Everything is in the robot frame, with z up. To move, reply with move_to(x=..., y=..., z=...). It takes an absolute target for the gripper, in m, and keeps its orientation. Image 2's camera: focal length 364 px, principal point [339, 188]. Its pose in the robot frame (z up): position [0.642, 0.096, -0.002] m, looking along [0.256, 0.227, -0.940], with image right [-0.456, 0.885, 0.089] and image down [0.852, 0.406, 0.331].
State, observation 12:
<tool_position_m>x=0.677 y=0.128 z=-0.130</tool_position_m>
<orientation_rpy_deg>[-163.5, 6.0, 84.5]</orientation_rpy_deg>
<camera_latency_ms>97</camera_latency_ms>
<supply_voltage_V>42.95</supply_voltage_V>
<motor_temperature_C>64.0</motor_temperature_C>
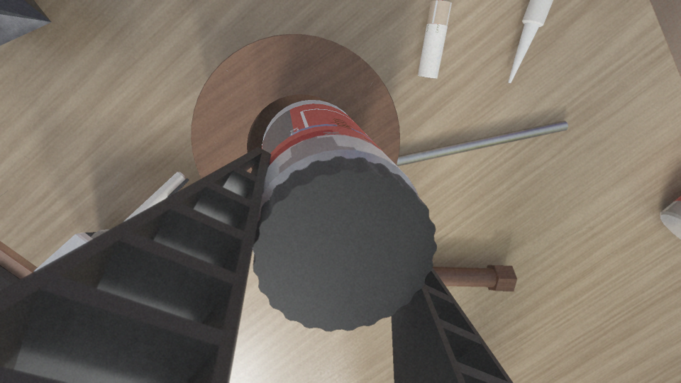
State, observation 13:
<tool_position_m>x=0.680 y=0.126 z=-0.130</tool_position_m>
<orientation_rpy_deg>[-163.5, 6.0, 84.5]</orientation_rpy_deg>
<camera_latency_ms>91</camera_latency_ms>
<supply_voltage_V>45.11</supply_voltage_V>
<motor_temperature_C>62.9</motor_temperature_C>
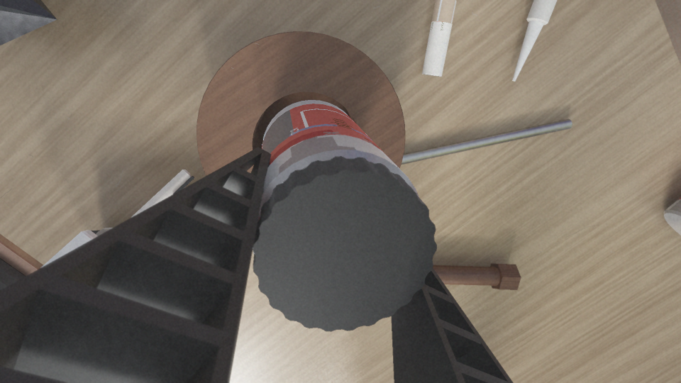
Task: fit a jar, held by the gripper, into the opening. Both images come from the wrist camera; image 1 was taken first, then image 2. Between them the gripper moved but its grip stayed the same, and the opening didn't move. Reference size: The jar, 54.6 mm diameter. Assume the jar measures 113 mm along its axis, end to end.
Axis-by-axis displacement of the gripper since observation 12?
x=0.003 y=-0.002 z=0.000
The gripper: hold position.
move_to(x=0.680, y=0.126, z=-0.130)
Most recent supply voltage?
45.11 V
